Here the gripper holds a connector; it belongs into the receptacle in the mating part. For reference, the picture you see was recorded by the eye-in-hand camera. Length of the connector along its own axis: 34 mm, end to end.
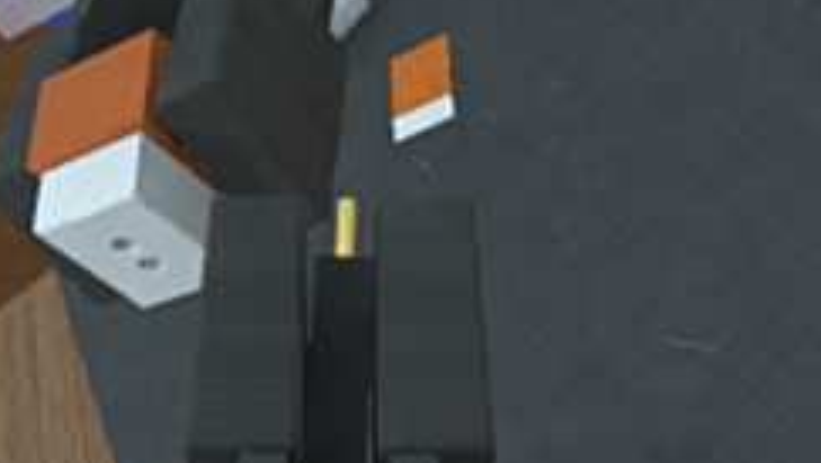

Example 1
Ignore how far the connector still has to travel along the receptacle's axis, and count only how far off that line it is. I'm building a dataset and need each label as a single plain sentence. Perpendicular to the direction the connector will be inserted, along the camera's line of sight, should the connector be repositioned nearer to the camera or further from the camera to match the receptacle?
It should be repositioned further from the camera.
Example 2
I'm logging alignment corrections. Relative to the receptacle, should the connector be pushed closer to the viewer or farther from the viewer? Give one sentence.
It should be pushed farther from the viewer.
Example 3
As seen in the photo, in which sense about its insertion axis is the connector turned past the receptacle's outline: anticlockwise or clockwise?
clockwise
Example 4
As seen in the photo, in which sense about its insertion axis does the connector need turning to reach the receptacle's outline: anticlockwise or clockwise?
anticlockwise
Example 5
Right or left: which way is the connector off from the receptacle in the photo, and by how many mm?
Right, 23 mm
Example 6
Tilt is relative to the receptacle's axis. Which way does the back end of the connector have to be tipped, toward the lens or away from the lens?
Toward the lens
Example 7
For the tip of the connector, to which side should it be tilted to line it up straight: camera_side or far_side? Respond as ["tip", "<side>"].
["tip", "far_side"]
